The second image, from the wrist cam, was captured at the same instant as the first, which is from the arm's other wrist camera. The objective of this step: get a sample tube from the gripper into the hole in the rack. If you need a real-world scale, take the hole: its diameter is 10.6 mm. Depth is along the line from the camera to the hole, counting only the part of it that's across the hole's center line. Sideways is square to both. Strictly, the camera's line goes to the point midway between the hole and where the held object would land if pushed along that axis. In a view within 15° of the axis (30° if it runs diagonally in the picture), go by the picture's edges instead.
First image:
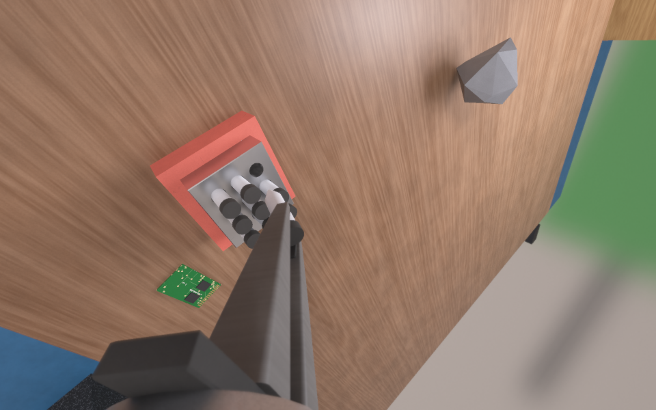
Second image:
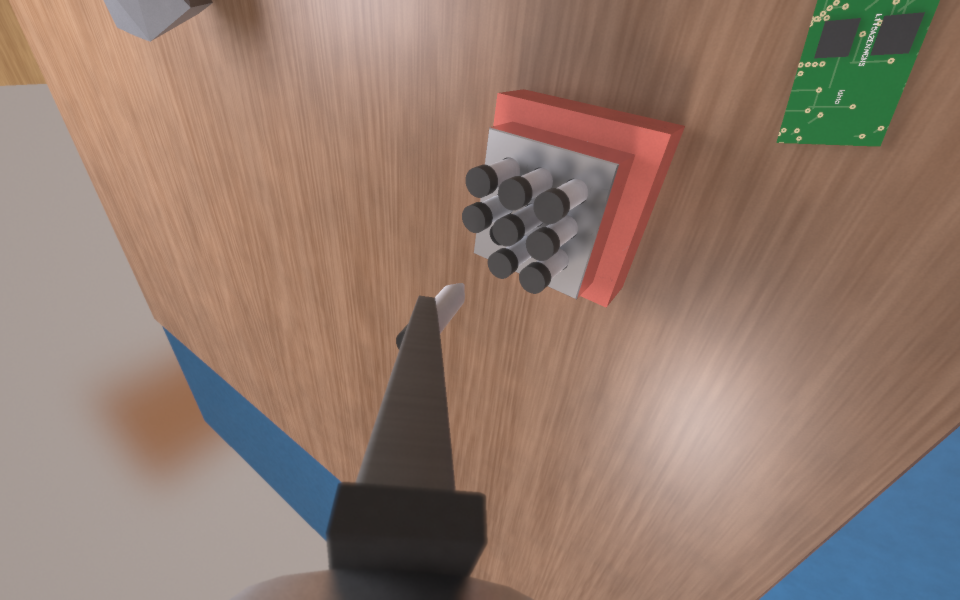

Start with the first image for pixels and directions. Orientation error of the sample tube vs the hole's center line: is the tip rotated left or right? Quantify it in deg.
13° right
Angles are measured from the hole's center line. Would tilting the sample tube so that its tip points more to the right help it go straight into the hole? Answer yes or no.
no
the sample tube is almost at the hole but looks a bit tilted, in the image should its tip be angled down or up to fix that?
its tip should be angled down.
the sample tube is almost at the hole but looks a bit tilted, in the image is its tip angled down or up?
its tip is angled up.
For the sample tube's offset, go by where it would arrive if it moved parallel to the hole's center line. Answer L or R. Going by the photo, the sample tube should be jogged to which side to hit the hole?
R
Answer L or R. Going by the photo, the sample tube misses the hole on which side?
L
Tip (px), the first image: (269, 191)
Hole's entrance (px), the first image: (256, 170)
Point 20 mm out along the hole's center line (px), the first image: (269, 179)
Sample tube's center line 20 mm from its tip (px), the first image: (279, 210)
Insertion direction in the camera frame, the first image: [-0.60, -0.40, 0.70]
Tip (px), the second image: (461, 285)
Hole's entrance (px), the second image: (498, 234)
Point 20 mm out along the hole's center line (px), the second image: (474, 249)
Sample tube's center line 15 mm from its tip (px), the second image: (446, 304)
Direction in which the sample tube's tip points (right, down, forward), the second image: [0.37, -0.49, 0.79]
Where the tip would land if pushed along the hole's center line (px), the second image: (511, 252)
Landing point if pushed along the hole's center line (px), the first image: (242, 170)
